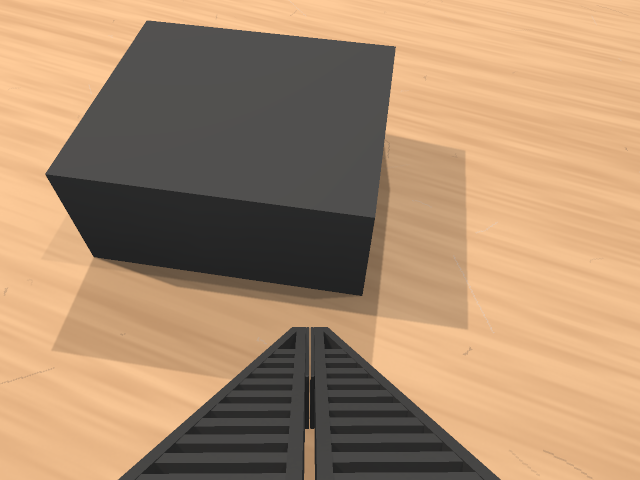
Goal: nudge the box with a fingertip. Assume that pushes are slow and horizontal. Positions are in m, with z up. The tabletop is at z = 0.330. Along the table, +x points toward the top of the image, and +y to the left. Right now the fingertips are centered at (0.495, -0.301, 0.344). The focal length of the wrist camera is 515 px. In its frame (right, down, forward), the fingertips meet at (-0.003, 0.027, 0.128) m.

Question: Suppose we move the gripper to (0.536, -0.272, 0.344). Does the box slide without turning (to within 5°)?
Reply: No.

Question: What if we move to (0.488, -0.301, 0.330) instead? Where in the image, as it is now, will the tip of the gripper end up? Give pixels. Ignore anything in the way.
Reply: (309, 397)
